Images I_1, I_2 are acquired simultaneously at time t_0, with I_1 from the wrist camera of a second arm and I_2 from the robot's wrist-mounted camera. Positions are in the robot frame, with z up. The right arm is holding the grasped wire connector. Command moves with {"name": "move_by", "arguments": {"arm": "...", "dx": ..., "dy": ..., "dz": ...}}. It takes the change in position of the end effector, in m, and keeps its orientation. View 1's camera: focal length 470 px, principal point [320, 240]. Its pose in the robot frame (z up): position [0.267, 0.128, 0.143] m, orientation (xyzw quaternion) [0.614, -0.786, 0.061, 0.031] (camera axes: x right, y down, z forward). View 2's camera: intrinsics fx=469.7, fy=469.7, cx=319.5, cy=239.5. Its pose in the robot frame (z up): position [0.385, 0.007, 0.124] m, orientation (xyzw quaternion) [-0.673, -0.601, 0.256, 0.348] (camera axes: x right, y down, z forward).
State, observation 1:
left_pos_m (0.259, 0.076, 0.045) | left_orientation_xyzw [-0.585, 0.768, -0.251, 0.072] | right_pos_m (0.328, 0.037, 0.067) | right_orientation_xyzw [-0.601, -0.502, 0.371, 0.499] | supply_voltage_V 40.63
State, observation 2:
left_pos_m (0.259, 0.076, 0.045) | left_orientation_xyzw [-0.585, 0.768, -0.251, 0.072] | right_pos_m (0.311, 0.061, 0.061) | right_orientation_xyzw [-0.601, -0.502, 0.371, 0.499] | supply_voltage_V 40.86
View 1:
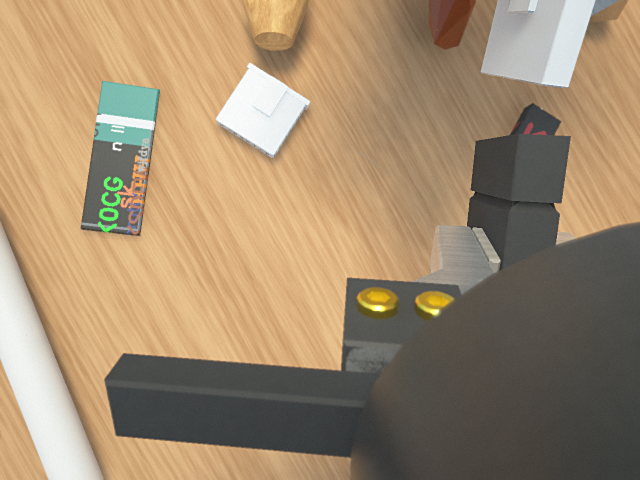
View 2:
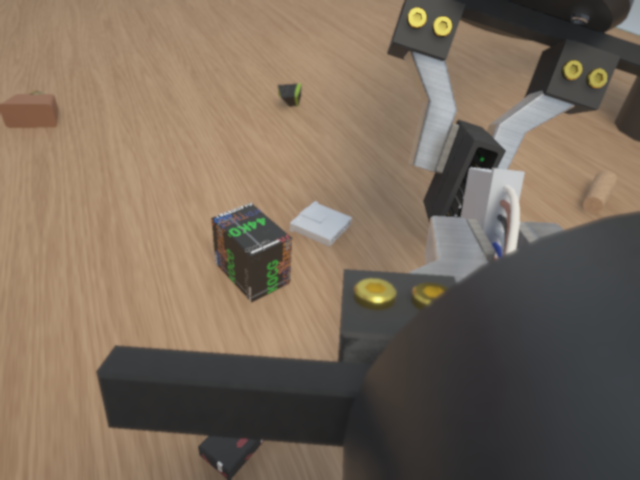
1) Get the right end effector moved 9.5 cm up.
{"name": "move_by", "arguments": {"arm": "right", "dx": 0.000, "dy": 0.000, "dz": 0.095}}
